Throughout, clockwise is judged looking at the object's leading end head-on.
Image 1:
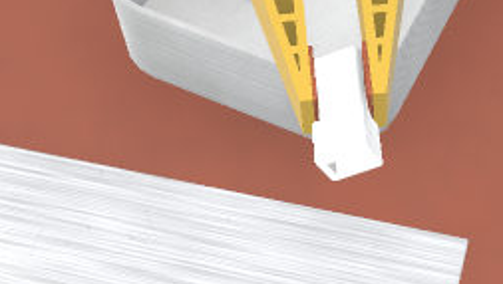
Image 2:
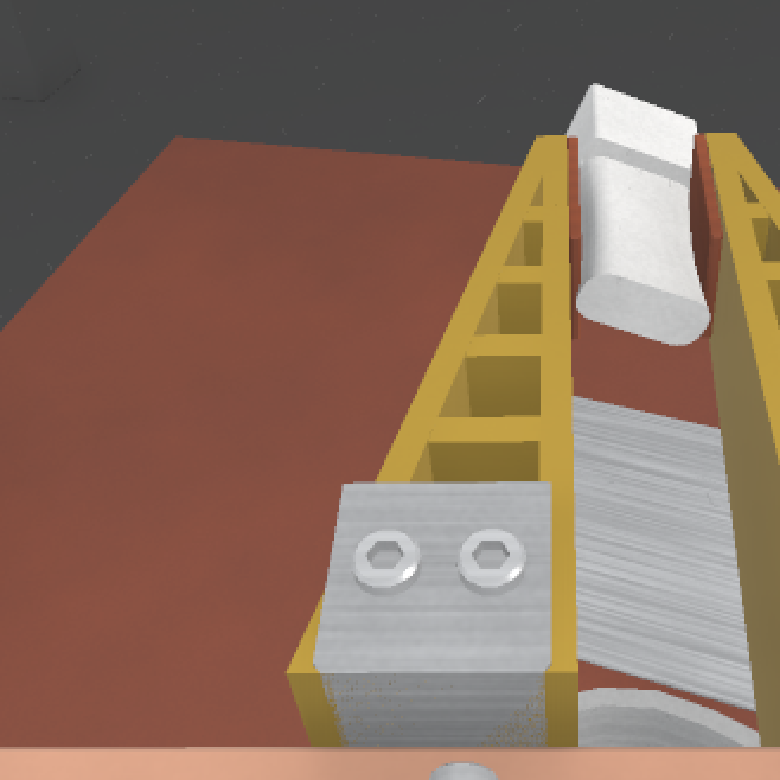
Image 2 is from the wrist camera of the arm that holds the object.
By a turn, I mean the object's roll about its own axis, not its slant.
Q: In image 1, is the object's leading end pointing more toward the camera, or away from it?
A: toward

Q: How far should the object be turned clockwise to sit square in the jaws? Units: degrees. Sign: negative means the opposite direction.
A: 24

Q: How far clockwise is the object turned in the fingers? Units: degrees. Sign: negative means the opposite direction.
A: -24
